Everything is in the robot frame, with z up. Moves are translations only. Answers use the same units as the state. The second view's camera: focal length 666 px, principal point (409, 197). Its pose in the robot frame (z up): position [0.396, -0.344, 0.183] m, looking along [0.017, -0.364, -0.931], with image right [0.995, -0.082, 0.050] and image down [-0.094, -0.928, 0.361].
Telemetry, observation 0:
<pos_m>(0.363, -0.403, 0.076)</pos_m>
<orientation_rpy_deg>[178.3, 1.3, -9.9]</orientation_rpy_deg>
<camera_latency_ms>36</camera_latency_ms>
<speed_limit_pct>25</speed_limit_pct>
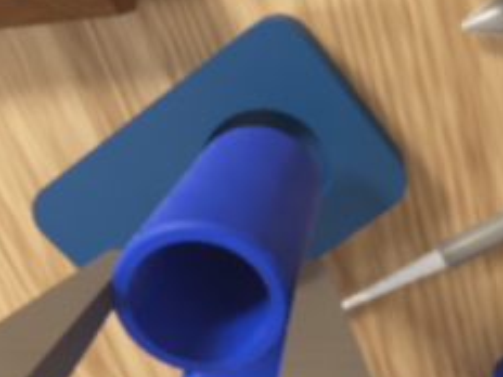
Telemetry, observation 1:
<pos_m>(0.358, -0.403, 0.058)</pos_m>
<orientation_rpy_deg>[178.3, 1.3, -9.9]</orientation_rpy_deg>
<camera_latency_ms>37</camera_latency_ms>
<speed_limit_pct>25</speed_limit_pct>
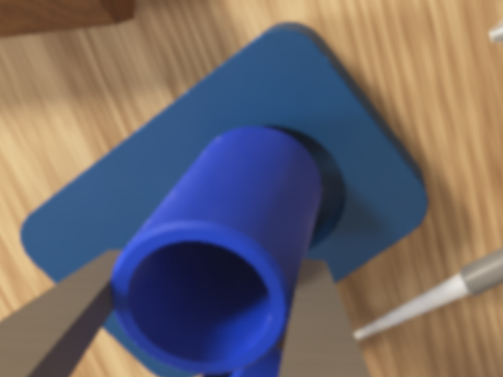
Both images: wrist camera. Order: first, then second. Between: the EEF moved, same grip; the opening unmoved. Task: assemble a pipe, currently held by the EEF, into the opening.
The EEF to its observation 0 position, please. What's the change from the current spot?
(0.005, 0.000, 0.018)

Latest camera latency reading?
37 ms
